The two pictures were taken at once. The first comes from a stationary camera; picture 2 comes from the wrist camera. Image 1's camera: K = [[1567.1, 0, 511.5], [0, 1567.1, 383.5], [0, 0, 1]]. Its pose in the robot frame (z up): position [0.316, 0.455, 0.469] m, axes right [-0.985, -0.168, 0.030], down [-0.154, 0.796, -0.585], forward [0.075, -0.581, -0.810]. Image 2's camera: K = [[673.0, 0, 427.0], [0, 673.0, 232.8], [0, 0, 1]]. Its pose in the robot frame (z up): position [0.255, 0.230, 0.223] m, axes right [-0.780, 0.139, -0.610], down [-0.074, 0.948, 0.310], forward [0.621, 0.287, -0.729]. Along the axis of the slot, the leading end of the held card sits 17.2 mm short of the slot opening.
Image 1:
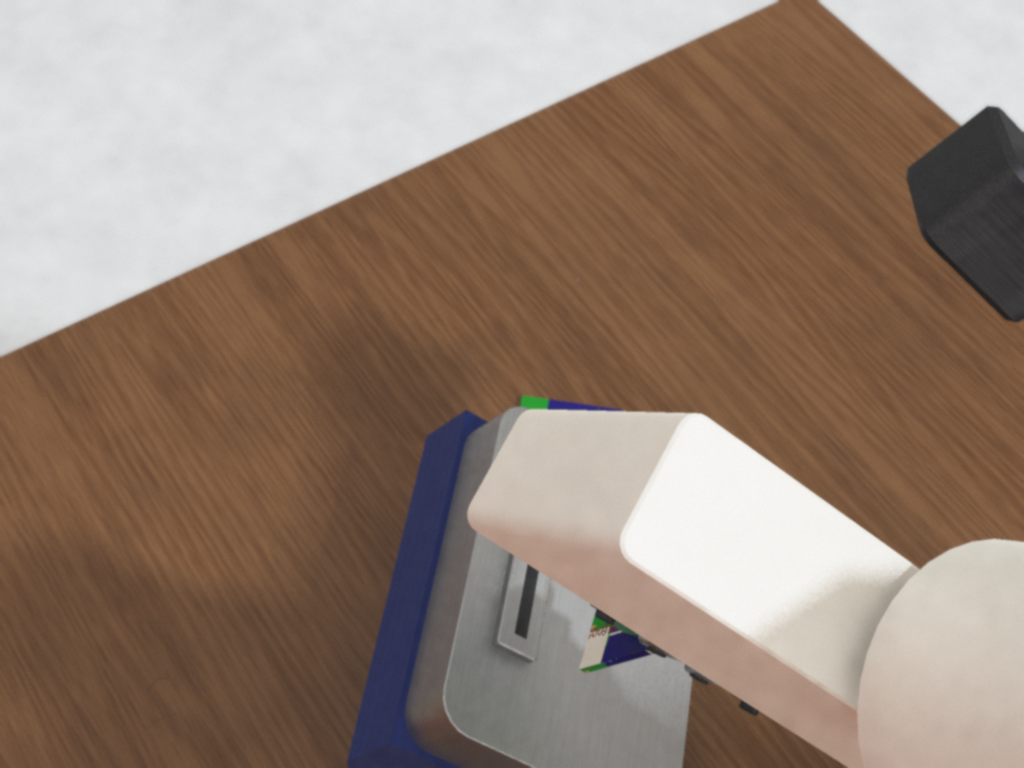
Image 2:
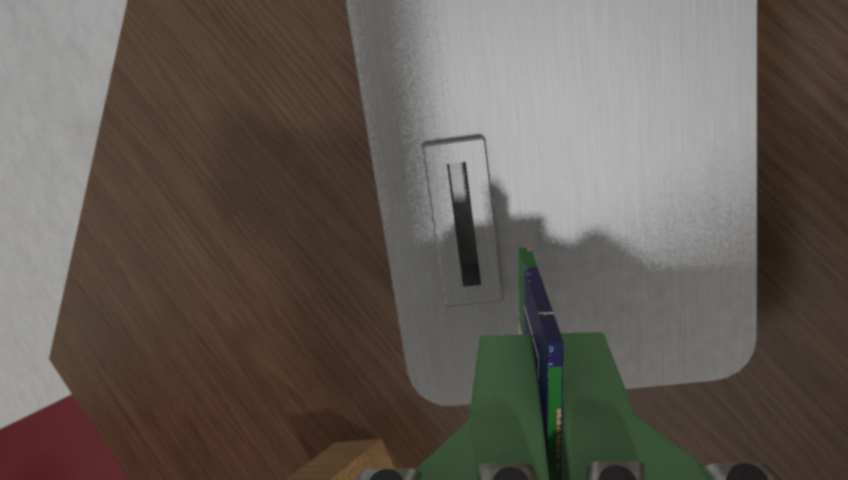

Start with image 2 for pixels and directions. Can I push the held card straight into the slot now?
No. Tilt the held card's back end 4° to the near side, pivoting on its leading end. Turn it 5° counterclockwise, as seen from its back end. Shift the held card 9 mm left and 12 mm to the near side. Then push it straight in.
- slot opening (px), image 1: (528, 590)
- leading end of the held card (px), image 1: (594, 627)
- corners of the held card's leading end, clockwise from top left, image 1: (603, 582), (609, 586), (585, 673), (578, 669)
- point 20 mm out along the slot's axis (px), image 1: (578, 566)
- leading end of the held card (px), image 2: (524, 309)
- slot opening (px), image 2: (464, 226)
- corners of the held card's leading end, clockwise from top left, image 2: (518, 247), (530, 246), (530, 367), (519, 367)
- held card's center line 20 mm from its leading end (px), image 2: (541, 371)
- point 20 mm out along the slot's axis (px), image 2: (464, 259)
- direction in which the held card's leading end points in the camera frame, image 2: [0.01, -0.36, 0.93]
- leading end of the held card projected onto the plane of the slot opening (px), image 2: (517, 274)
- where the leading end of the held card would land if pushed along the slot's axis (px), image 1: (550, 646)
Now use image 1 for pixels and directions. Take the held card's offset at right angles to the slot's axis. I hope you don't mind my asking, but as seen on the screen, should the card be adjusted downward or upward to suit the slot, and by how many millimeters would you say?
Upward, 15 mm
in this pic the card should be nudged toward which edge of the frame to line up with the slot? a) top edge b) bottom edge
a
